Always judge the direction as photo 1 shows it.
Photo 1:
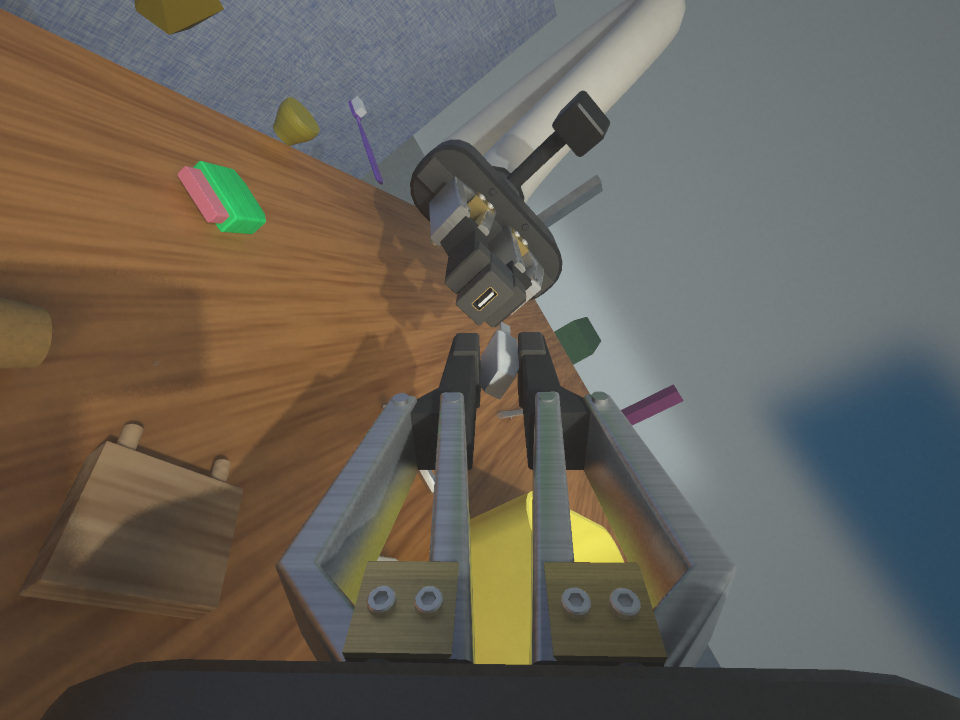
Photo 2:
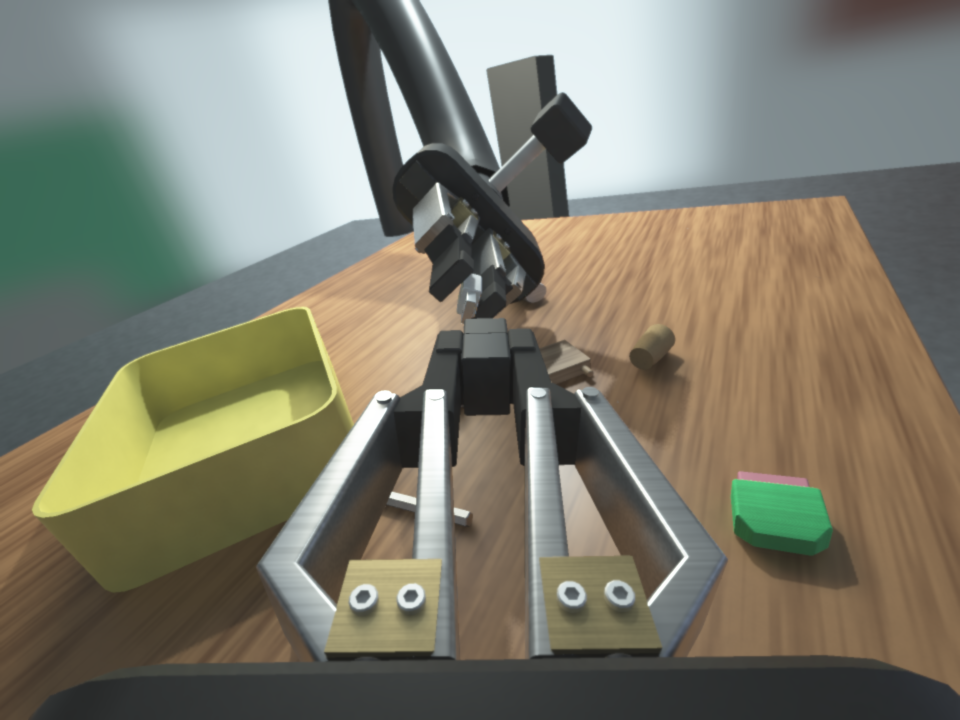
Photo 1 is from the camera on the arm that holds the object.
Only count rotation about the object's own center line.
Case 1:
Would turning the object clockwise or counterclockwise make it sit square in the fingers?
Counterclockwise

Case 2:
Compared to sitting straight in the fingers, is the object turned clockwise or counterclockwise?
Clockwise
